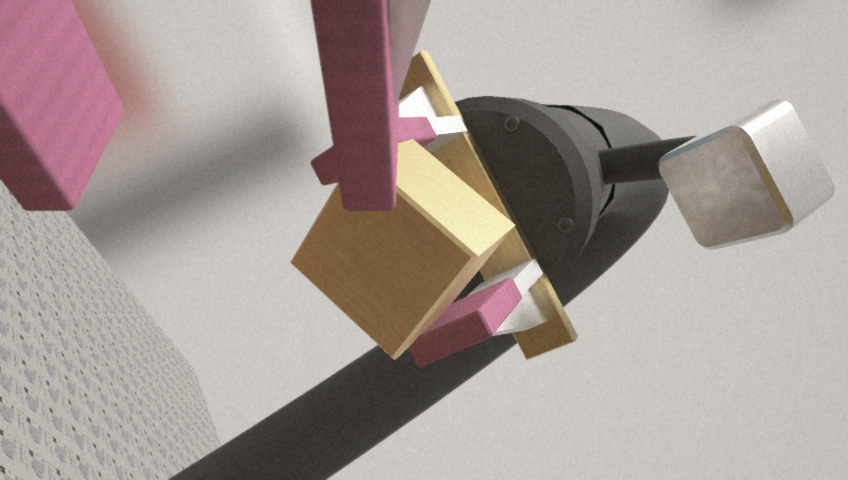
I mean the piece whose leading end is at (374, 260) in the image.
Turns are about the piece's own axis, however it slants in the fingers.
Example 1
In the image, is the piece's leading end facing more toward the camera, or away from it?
toward

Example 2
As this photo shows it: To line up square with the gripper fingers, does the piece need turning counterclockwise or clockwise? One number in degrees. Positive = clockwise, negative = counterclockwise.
23

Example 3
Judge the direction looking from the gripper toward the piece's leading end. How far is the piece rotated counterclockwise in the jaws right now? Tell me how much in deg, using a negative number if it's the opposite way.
-23

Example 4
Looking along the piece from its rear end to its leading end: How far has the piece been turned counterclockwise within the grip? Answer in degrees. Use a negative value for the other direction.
-23
